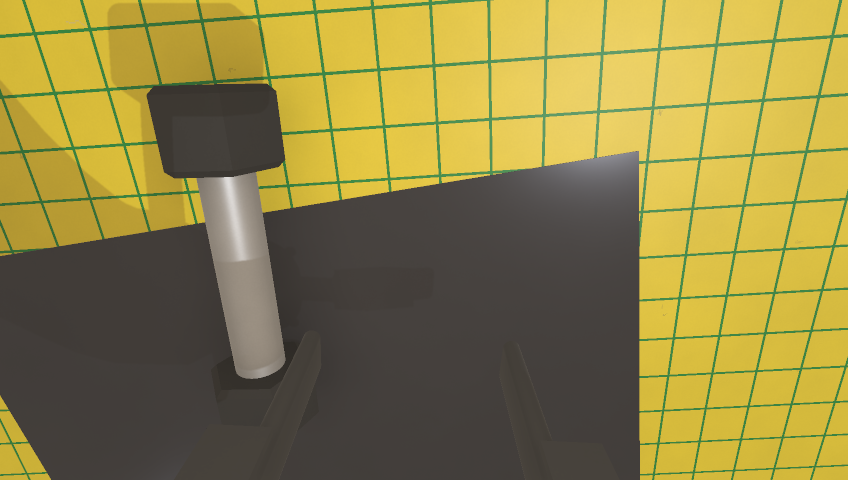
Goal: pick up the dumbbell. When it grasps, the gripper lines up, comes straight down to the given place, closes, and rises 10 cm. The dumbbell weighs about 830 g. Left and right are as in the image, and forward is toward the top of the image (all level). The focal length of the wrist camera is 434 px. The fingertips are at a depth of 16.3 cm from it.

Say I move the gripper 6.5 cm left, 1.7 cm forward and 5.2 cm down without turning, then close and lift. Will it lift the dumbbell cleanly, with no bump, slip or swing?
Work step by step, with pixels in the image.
Open fingertips: (206, 254) and (348, 262)
Their height above the table: 1.9 cm
Way in: clear.
The fingers overlap it by 1.6 cm from their tips.
Width at the pads: 2.4 cm
Once gripped, the pads press on it head-on.
Weight: about 830 g
Center of mass: (244, 274), 0.8 cm horizontally from the middle of where it's gripped
The pads can hold that.
Answer: Yes

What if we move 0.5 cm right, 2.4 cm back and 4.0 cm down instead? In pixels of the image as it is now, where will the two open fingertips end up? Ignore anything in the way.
(354, 343) and (493, 351)
